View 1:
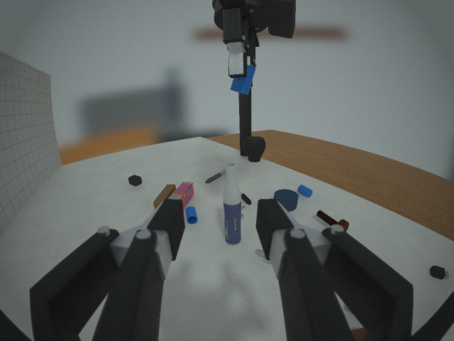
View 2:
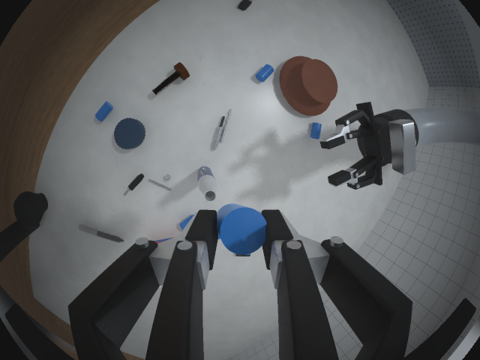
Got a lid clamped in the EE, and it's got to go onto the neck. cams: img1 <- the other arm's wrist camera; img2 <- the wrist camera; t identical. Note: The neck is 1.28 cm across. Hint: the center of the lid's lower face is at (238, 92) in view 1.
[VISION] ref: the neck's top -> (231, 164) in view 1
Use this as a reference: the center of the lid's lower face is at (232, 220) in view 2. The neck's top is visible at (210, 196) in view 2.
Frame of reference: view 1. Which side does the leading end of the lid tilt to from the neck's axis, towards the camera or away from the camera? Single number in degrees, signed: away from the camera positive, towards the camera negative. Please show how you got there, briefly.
If it were straight, the lid would be seen about 94° from end-on
It's seen about 91° from end-on
Its back end leans 94 - 91 = 3° towards the camera, so its leading end points away from the camera
Final answer: 3
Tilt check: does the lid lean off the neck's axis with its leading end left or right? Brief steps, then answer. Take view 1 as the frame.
Leading end at (238, 92)
10 mm back along its center line: (241, 83)
If it were straight, that would be at (238, 82)
The difference has a component of 3.1 px right
At about 1.01 px/mm, that's 3.1 / 1.01 = 3.1 mm
Its back end leans asin(3.1 / 10) = 18° that way, so its leading end points left
Final answer: Left
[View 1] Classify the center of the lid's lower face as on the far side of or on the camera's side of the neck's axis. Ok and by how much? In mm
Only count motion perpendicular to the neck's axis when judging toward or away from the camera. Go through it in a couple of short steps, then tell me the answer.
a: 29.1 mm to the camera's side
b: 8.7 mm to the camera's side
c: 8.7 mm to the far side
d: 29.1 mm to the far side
View 1: leading end at (238, 92), neck at (231, 164)
View 2: leading end at (232, 220), neck at (210, 196)
Let g be the gap along the axis, d the offset away from view 1's camera, and s the offset to the right in view 1
s ≈ 10.4 mm
In view 1 it looks 71.9 mm out along the axis: 0.94 g + 0.33 d - 0.01 s = 71.9
In view 2 it looks 7.9 mm across the axis (right is positive): -1.0 d - 0.08 s = 7.9
Solving: g = 79.7 mm, d = -8.7 mm
Final answer: b
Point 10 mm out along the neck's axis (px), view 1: (230, 156)
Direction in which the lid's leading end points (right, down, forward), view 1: [-0.27, 0.87, 0.41]
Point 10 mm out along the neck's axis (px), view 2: (211, 199)
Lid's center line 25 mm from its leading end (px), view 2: (242, 229)
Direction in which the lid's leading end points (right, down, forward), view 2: [-0.23, 0.07, 0.97]
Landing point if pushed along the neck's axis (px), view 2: (215, 183)
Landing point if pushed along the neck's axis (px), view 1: (240, 167)
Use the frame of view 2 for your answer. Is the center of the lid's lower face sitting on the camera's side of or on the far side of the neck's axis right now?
Camera's side
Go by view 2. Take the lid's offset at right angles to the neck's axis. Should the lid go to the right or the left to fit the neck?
It should go to the left.
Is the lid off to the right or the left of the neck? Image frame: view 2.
It's off to the right.
